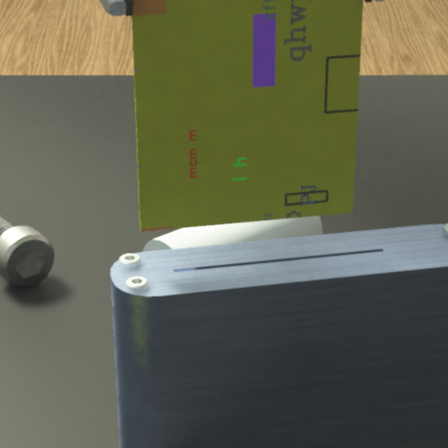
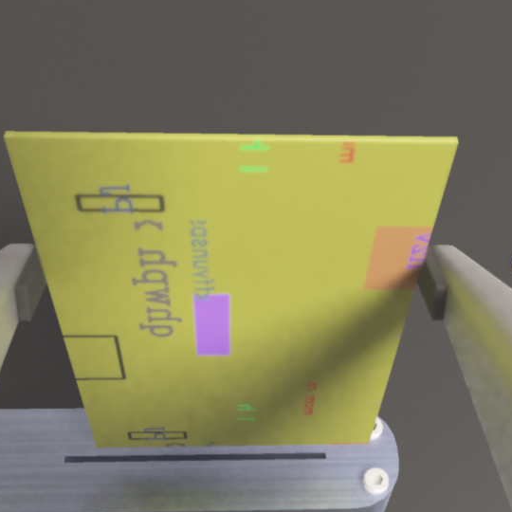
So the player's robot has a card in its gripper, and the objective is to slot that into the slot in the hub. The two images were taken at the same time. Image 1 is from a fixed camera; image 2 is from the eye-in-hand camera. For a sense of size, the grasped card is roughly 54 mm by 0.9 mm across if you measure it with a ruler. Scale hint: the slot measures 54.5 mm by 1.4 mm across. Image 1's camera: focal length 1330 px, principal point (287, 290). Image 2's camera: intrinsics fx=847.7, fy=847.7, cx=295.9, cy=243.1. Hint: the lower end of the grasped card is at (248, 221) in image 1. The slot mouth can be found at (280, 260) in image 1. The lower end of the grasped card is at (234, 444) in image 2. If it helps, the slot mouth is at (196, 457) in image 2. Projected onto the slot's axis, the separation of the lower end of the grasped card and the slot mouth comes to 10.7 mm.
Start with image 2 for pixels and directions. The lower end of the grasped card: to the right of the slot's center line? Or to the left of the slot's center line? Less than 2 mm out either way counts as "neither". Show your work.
Tip at (234, 444), slot at (196, 457)
Gap along the axis ≈ 10.7 mm
Pushed straight in, it lands at (234, 466)
Its miss has a component of 37.2 px right
Scale that way ≈ 4.8 px/mm
Offset = 37.2 / 4.8 = 7.8 mm
So: right

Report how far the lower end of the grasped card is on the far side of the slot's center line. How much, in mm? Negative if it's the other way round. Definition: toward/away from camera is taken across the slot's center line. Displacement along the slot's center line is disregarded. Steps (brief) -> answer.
Image 2: tip at (234, 444), slot at (196, 457)
Image 1: tip at (248, 221), slot at (280, 260)
Let g be the gap along the axis, d the offset away from image 2's camera, and s the offset to the right in image 2
s ≈ 7.7 mm
In image 2 it looks 1.7 mm out along the axis: 0.41 g + 0.91 d - 0.05 s = 1.7
In image 1 it looks 9.4 mm out along the axis: 0.88 g - 0.45 d - 0.14 s = 9.4
Solving: g = 10.6 mm, d = -2.5 mm
So: -2.5

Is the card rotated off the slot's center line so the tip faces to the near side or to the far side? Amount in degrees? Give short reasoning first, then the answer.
Tip at (234, 444)
50 mm back along its center line: (234, 304)
If it were straight, that would be at (234, 304)
The difference has a component of 0.0 px to the near side
At about 5.45 px/mm, that's 0.0 / 5.45 = 0.0 mm
Its rear end leans asin(0.0 / 50) = 0° that way
So: 0 degrees
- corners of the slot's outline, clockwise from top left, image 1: (176, 269), (378, 249), (380, 251), (177, 271)
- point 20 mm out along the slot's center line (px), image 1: (281, 188)
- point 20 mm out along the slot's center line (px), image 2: (193, 414)
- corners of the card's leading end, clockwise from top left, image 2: (104, 443), (361, 440), (362, 444), (103, 448)
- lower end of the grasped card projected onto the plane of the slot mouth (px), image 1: (248, 259)
